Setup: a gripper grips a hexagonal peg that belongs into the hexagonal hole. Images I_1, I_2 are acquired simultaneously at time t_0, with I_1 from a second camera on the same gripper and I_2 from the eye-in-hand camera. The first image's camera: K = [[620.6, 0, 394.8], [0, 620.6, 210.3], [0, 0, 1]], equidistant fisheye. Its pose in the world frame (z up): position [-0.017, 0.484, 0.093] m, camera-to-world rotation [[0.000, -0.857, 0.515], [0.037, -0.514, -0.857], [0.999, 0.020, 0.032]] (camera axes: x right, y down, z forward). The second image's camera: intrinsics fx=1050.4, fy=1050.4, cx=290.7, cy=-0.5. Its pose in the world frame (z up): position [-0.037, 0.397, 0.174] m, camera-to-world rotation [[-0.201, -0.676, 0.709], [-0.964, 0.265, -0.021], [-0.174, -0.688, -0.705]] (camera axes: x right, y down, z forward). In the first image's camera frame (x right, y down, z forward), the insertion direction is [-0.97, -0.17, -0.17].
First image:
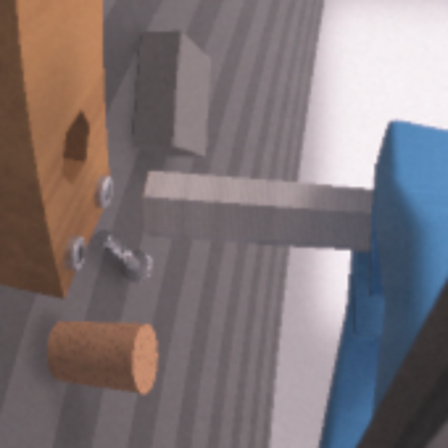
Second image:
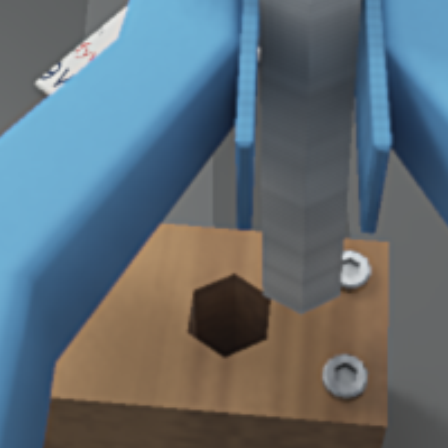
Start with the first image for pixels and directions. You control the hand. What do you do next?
Tilt the hexagonal peg's back end 6 degrees down in the image and 3 degrees toward the camera, pivoting on its tip. Turn it 4 degrees clockwise, as seen from its back end. Shift the hexagonal peg 0.007 m up in the image and 0.006 m toward the camera. Then slide it straight in.
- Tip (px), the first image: [146, 204]
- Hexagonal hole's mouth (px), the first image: [76, 148]
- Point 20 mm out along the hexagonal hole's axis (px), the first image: [198, 169]
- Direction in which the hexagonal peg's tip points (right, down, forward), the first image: [-0.97, -0.07, -0.23]
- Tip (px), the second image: [301, 277]
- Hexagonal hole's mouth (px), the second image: [229, 314]
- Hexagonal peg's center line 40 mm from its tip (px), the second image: [308, 43]
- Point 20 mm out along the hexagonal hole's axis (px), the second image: [228, 236]
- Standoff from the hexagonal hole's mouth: 0.012 m
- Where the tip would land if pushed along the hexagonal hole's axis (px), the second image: [297, 320]
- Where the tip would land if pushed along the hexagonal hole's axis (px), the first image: [81, 192]
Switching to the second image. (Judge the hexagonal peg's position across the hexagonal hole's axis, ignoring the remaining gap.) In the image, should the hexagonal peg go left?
Yes
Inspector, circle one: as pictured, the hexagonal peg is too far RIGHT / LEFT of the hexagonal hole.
Right
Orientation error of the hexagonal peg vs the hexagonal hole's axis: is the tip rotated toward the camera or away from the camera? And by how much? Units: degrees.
Toward, 6 degrees
